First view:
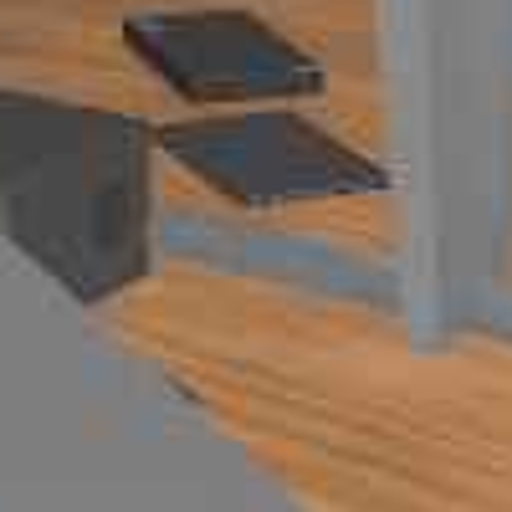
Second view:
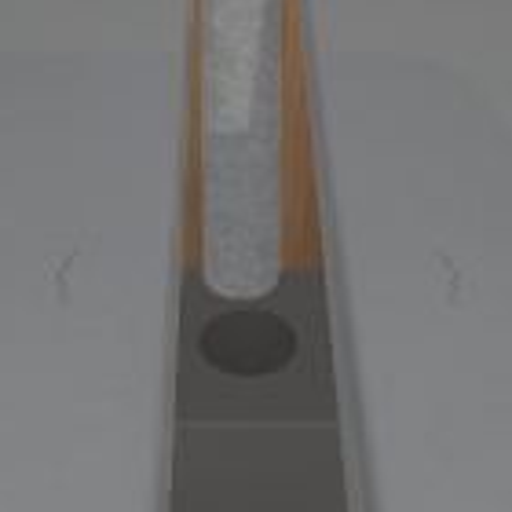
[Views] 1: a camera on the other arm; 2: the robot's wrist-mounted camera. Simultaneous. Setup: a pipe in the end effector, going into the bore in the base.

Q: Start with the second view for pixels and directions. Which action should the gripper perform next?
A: It's lined up and straight, so push it straight in.
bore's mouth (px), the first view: (111, 215)
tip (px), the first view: (162, 226)
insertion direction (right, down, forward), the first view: [-0.71, -0.19, 0.68]
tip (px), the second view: (240, 273)
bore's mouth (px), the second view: (247, 341)
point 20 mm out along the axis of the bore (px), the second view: (248, 176)
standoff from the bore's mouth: 8.4 mm
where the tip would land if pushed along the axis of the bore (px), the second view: (240, 341)
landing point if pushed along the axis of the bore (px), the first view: (114, 214)
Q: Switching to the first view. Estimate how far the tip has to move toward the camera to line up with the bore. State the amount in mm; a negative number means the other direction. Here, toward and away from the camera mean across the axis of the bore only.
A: 0.7
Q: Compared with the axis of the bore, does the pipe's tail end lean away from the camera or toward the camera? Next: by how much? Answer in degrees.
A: 0.0°
